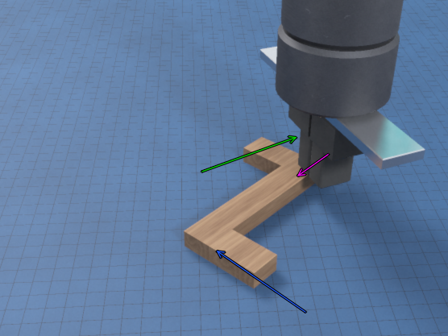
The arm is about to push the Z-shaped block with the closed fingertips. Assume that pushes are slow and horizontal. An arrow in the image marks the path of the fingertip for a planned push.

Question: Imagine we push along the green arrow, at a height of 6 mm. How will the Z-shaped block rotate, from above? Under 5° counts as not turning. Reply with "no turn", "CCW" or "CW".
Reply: CW
